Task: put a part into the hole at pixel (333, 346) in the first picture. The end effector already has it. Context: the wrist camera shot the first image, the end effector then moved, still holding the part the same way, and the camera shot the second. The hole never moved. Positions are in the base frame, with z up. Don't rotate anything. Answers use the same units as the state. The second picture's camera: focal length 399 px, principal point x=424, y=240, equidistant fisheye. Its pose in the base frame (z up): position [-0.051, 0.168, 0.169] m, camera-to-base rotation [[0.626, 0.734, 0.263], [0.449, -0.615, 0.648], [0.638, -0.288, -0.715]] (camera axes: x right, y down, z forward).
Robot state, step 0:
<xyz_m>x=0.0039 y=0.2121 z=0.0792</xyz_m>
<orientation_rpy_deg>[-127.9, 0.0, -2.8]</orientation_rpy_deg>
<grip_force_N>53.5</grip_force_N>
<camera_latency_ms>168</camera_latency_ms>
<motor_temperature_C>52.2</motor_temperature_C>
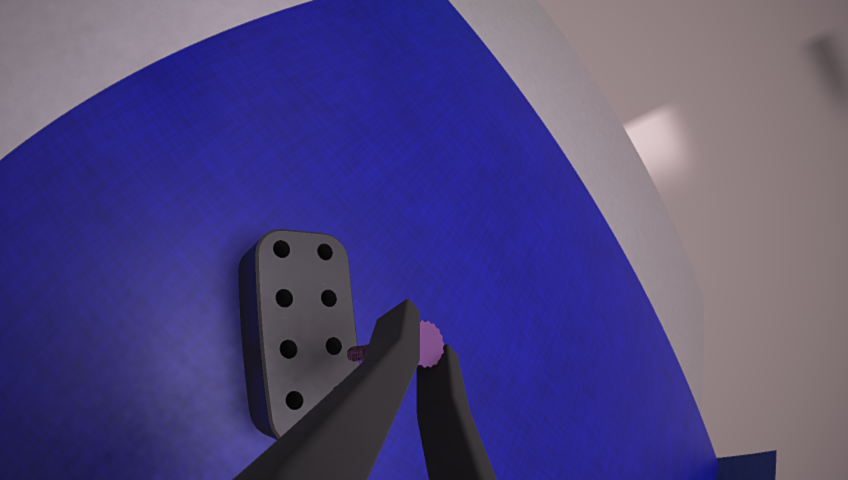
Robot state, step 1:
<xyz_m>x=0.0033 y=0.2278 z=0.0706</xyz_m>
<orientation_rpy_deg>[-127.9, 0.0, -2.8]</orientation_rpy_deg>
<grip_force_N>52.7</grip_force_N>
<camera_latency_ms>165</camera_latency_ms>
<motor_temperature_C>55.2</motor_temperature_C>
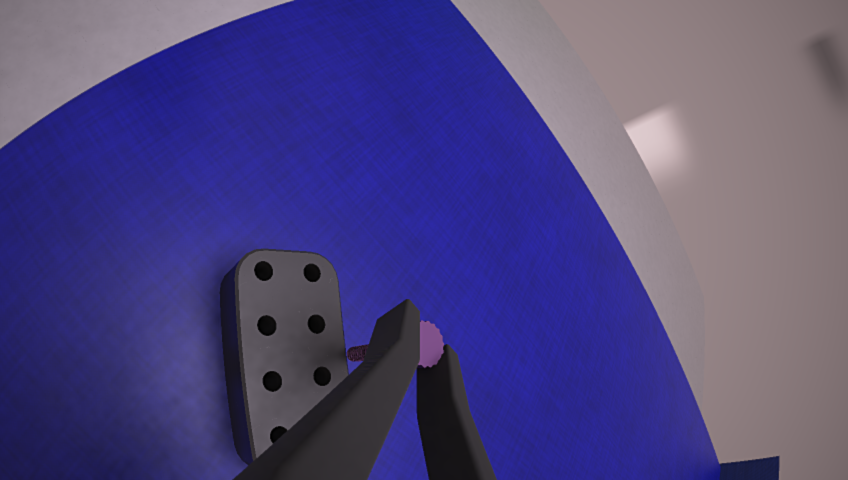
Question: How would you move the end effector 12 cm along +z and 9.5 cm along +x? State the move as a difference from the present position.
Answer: x=0.0950 y=0.0000 z=0.1200
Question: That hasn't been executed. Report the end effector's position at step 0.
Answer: x=0.0039 y=0.2121 z=0.0792
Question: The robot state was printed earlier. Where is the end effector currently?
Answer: x=0.0033 y=0.2278 z=0.0706
